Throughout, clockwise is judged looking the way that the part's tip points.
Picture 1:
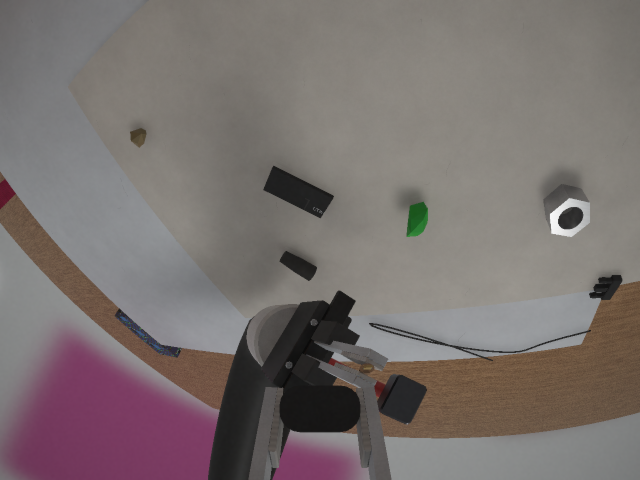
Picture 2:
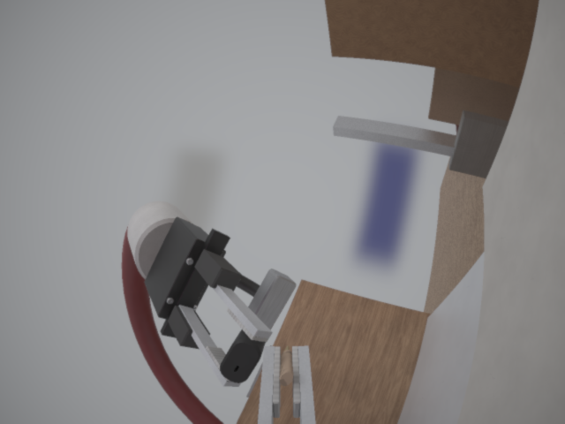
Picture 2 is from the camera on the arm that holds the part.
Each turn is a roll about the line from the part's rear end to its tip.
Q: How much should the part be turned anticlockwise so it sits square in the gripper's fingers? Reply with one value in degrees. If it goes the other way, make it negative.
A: 28.8

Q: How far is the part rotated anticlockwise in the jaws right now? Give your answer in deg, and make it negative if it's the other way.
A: -28.8

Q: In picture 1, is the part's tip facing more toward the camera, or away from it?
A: toward
